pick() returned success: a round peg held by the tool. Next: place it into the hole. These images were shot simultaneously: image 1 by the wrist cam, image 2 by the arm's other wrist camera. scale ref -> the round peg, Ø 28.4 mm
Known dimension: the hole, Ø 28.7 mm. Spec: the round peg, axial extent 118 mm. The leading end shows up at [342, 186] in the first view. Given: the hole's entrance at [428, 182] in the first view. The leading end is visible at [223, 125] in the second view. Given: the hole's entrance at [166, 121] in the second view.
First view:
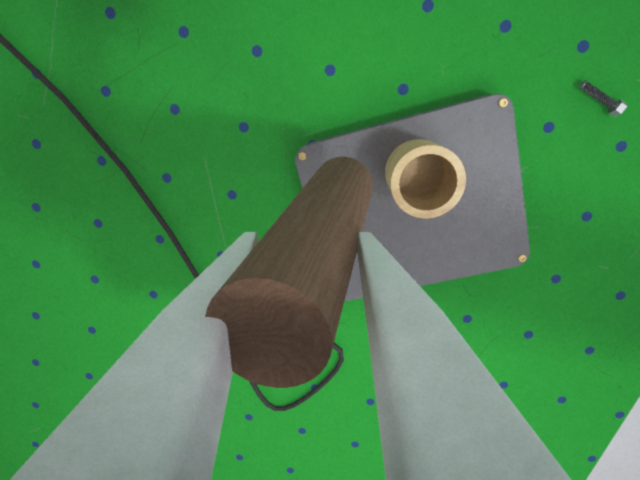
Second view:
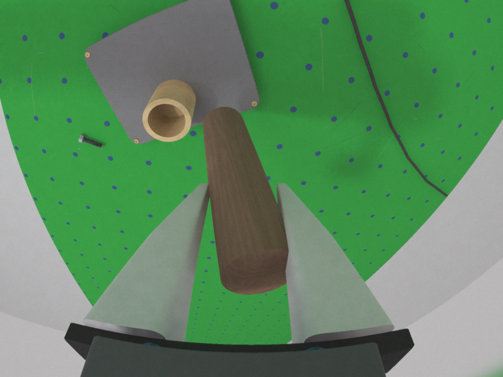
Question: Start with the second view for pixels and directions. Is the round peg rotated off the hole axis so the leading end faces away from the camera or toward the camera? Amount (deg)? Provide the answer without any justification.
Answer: 7 deg away
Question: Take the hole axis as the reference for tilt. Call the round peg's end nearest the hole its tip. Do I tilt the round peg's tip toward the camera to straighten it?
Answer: Yes.
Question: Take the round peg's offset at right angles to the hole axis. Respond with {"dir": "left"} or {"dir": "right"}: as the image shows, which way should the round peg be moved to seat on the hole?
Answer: {"dir": "left"}
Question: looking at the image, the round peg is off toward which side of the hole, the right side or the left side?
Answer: the right side
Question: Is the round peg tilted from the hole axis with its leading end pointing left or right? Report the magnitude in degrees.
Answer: 5 deg left
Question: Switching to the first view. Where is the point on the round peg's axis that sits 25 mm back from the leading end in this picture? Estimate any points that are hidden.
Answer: [334, 202]
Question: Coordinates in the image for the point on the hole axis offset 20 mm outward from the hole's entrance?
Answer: [435, 191]
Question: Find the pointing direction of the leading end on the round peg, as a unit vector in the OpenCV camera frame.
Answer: [0.19, -0.40, 0.90]
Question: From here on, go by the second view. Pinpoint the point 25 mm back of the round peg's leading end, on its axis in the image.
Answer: [227, 143]
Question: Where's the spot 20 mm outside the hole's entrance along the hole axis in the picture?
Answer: [161, 135]
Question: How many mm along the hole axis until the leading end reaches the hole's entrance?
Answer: 12.7 mm
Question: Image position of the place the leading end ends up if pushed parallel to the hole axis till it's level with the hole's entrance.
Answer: [223, 117]
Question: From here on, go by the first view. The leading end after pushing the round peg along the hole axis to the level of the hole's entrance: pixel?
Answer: [343, 181]
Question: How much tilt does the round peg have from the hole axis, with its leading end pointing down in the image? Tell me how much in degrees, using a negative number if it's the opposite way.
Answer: -5
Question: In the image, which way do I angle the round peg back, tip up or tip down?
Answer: Tip down
